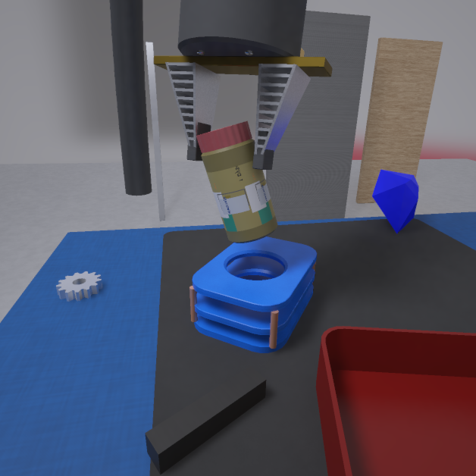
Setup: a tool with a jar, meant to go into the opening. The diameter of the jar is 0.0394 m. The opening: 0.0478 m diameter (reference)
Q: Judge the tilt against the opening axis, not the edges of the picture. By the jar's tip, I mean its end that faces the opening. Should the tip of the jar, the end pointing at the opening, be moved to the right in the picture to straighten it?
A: No
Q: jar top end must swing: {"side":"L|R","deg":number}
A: {"side":"R","deg":18}
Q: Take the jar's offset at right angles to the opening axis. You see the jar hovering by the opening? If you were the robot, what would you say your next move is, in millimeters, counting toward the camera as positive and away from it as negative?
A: -4.9 mm
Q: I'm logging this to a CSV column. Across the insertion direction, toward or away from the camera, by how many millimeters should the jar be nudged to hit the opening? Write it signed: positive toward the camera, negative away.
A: -4.9
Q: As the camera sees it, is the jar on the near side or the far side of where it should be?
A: the near side
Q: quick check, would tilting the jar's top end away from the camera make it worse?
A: yes
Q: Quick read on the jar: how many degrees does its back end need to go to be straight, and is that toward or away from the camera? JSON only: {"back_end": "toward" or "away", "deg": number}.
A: {"back_end": "toward", "deg": 4}
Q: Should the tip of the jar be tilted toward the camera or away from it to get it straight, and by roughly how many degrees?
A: Away from the camera, 4°
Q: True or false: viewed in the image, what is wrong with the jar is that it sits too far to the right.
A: False
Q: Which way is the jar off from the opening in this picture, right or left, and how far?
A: Left, 2.5 mm
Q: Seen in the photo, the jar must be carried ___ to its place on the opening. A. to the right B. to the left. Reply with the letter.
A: A
